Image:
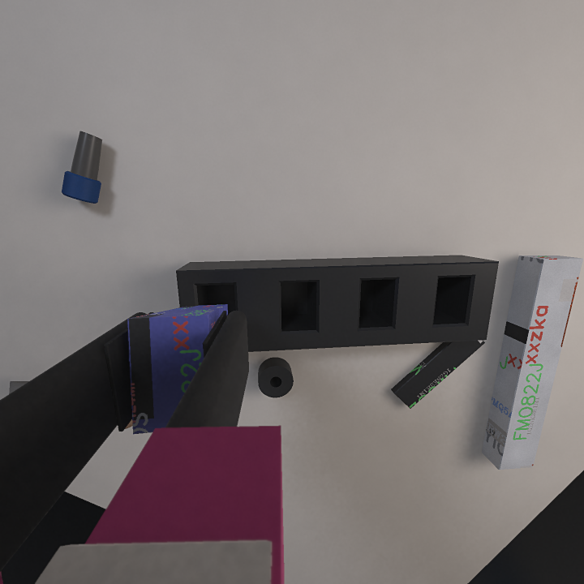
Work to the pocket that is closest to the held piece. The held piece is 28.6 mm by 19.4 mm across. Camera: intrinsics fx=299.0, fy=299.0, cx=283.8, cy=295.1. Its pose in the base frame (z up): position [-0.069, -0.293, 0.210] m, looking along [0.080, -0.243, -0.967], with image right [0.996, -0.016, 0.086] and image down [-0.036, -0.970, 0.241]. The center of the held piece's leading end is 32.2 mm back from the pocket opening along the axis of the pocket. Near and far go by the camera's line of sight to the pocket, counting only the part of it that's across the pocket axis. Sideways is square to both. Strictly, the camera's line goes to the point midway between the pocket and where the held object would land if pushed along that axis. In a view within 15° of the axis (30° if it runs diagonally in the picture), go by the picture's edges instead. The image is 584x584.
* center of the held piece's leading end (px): (208, 334)
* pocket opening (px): (216, 311)
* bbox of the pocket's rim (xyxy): [196, 285, 236, 336]
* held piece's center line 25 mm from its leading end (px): (200, 342)
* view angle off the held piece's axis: 10°
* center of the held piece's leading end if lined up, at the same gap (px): (208, 330)
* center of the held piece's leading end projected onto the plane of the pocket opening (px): (217, 314)

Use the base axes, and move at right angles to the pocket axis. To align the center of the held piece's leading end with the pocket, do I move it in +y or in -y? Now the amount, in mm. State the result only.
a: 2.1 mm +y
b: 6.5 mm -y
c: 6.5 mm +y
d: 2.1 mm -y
a

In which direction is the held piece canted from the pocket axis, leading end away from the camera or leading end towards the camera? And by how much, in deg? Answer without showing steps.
13° away

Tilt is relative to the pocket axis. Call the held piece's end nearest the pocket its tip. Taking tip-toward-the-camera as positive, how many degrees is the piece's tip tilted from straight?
-13 degrees

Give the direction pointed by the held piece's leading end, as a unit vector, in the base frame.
[-0.04, -0.23, -0.97]

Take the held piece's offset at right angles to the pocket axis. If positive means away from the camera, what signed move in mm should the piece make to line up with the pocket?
-1.9 mm

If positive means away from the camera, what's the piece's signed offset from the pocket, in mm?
+1.9 mm

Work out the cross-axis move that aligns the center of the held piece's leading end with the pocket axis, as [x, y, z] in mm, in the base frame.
[0.0, 2.1, 0.0]

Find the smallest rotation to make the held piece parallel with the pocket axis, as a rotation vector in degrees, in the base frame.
[13, -2, 0]

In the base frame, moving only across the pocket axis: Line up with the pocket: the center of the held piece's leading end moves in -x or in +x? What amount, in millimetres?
0.0 mm
